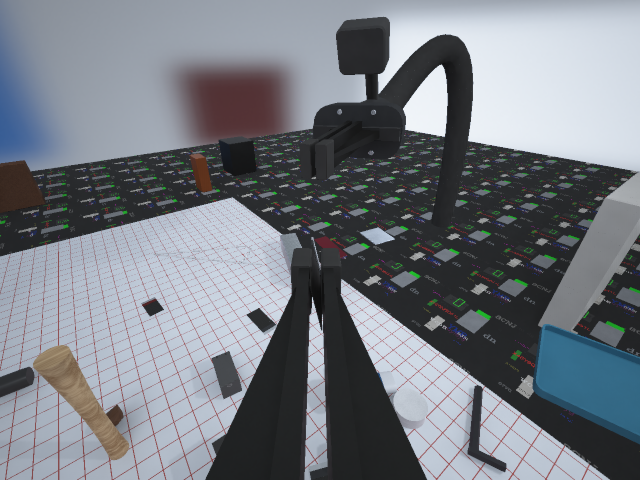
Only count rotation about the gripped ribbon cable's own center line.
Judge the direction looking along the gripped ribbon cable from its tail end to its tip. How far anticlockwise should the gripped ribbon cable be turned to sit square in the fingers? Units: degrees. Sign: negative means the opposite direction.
-12

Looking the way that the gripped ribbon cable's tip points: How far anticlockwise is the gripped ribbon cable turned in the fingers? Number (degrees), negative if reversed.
+12
